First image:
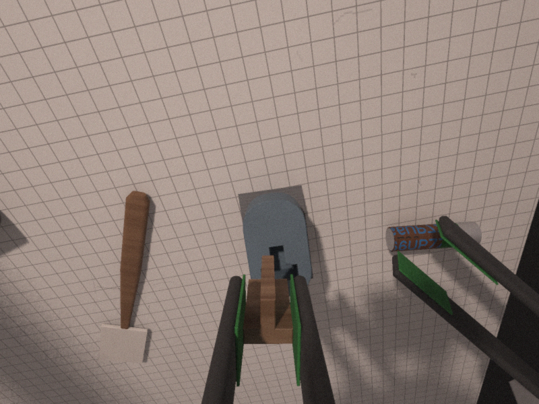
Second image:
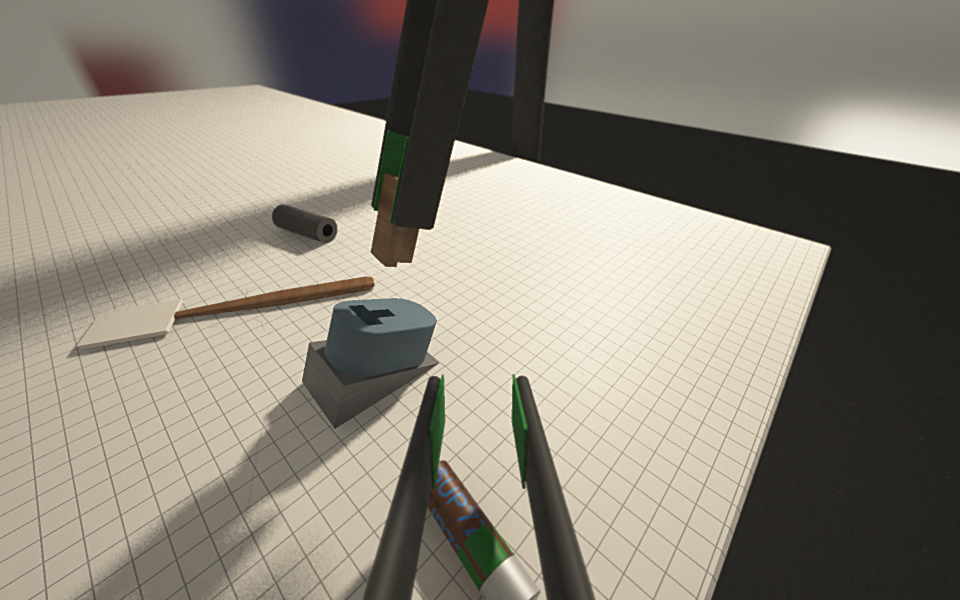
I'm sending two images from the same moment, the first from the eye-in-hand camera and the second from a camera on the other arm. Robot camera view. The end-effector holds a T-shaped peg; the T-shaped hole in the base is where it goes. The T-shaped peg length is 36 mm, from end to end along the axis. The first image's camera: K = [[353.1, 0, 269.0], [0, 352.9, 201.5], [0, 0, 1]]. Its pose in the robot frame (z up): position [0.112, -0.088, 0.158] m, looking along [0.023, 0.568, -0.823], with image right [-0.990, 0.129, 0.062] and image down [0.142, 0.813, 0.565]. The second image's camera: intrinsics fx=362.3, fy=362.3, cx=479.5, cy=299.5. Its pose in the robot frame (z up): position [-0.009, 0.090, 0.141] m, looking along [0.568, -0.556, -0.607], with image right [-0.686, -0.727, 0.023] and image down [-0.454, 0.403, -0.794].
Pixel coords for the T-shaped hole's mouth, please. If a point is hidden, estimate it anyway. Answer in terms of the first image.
(278, 263)
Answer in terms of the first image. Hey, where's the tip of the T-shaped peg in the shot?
(267, 273)
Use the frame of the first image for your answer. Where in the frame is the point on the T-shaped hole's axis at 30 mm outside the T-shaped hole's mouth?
(280, 290)
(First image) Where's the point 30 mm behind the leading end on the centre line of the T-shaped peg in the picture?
(267, 312)
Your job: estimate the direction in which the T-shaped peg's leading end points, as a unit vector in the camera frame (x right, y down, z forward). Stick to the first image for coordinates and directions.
[-0.01, -0.23, 0.97]
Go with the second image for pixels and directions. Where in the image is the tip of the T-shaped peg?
(393, 260)
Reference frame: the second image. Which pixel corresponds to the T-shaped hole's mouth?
(375, 313)
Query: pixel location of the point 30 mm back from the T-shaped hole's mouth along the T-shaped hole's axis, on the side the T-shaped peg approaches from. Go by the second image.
(390, 253)
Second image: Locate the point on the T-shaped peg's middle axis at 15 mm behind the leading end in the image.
(400, 229)
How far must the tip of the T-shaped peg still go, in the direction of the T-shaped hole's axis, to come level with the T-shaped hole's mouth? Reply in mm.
25 mm
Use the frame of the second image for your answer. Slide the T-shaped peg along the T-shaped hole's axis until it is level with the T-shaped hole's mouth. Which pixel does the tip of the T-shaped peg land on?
(381, 308)
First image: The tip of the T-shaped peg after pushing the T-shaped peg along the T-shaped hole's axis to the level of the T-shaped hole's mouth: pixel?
(267, 253)
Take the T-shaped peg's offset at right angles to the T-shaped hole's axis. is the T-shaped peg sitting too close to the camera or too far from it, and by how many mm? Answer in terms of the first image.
too close to the camera, 5 mm
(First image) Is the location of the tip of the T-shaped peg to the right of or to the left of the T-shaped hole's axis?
left
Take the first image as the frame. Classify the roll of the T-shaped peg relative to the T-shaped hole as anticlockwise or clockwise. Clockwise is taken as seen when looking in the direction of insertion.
clockwise
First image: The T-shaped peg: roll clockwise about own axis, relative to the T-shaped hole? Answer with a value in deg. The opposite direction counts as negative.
8
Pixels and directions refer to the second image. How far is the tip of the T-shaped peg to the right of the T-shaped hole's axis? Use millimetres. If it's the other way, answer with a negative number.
2
